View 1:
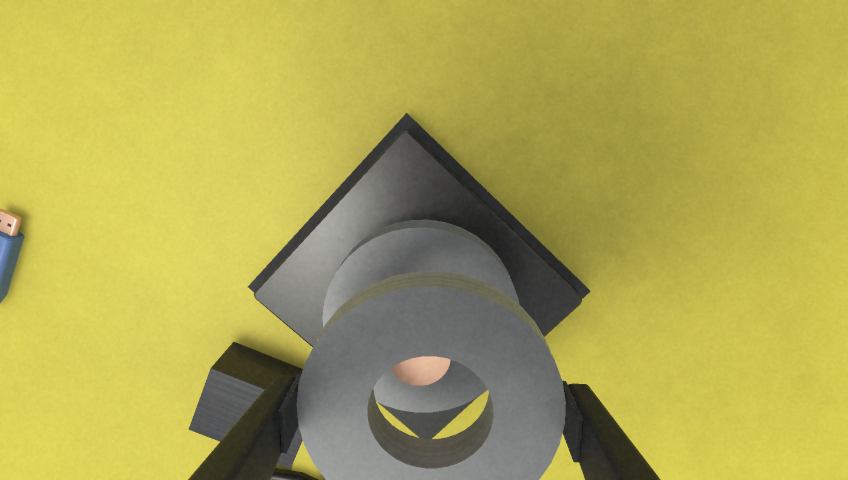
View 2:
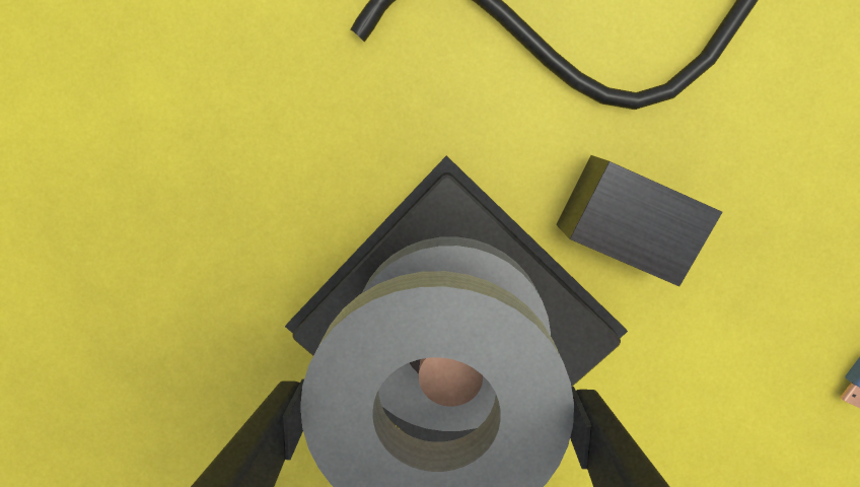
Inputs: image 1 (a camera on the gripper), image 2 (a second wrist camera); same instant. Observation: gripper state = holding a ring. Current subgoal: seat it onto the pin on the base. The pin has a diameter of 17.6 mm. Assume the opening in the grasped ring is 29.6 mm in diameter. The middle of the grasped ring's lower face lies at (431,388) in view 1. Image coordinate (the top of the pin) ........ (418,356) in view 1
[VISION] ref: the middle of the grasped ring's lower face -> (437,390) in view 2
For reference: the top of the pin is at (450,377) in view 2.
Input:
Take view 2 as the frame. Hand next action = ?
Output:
It's lined up and straight, so slide it straight on.
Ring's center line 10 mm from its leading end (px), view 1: (430,409)
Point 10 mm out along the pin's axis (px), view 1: (417,374)
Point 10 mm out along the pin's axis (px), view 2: (451,396)
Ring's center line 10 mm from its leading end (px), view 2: (436,412)
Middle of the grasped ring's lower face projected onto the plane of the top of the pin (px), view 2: (437,368)
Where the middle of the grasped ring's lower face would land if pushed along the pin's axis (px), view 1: (431,366)
